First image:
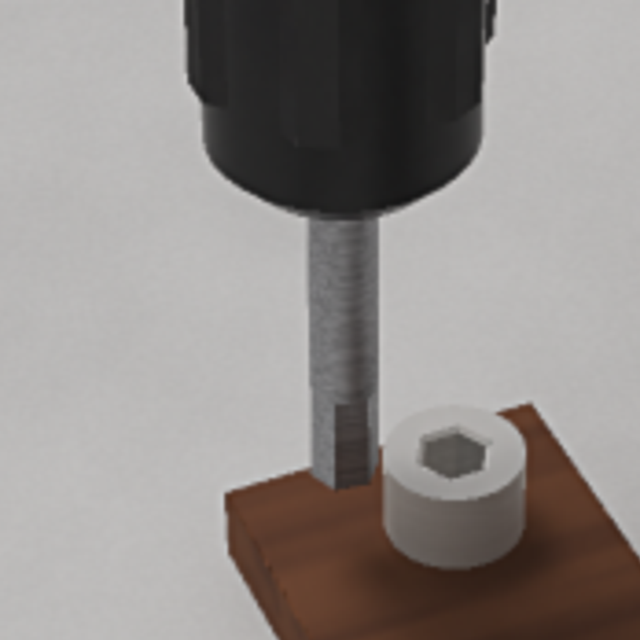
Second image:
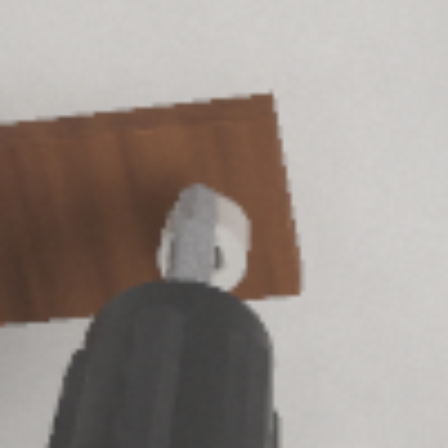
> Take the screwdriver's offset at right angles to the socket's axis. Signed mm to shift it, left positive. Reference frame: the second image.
-2.0 mm

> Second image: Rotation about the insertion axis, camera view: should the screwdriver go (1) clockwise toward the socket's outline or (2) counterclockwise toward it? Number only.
2

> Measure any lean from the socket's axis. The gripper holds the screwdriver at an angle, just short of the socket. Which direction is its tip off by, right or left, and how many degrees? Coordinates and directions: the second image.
Left, 2 degrees

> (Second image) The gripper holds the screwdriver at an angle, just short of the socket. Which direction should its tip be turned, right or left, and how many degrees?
Right, 2 degrees

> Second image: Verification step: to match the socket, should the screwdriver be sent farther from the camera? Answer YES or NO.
YES

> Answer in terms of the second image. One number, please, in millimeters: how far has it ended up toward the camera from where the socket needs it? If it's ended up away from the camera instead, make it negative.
+9.8 mm

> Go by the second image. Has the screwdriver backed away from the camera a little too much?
No
